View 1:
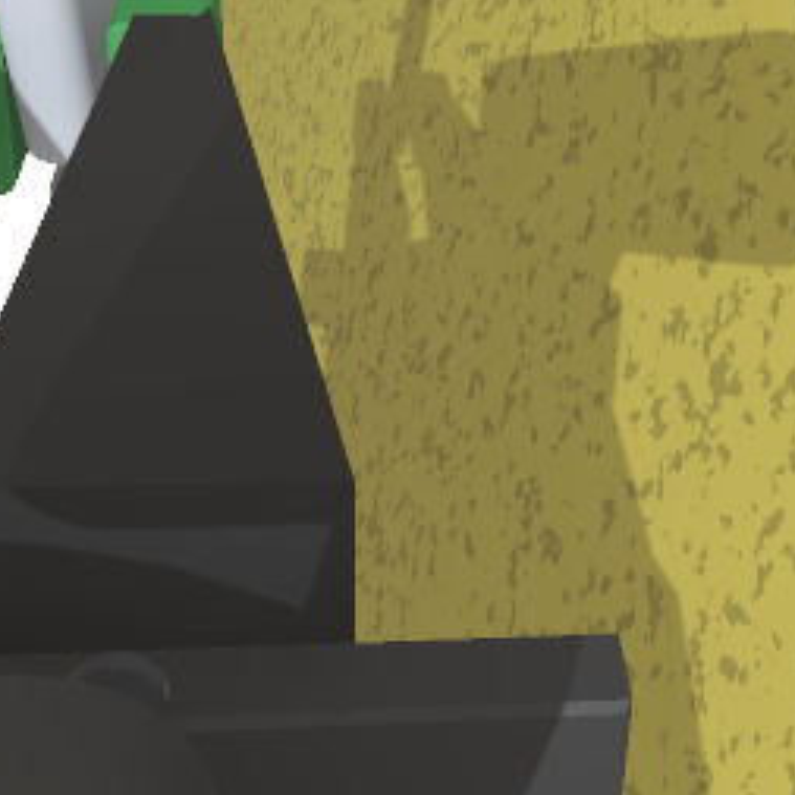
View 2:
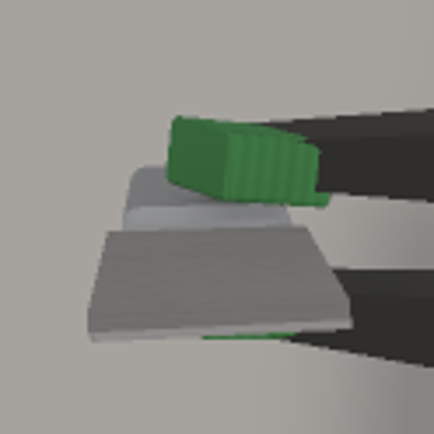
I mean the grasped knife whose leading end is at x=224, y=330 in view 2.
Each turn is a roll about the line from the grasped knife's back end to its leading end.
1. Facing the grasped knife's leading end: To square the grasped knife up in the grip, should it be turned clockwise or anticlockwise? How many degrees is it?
Clockwise, 9°
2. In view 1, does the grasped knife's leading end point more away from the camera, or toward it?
Away
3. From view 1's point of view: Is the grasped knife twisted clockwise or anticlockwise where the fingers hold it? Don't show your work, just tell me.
Clockwise
